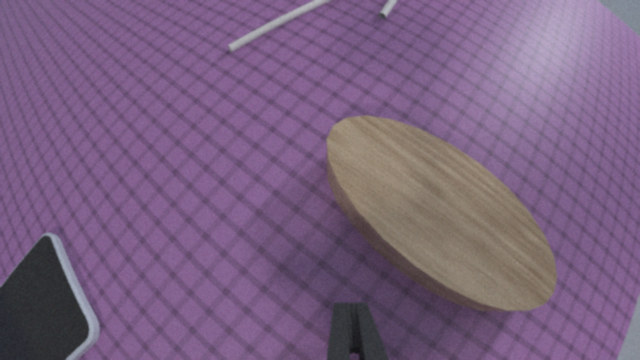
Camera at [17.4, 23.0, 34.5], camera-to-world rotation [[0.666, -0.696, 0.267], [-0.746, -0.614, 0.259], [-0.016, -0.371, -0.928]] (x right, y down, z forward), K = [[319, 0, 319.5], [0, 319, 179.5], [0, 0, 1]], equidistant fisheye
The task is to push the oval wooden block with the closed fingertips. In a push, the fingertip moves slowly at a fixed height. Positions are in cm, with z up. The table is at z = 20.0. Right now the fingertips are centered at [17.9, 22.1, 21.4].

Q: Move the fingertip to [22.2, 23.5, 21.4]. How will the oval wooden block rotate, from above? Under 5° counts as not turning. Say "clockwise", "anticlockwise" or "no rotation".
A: clockwise
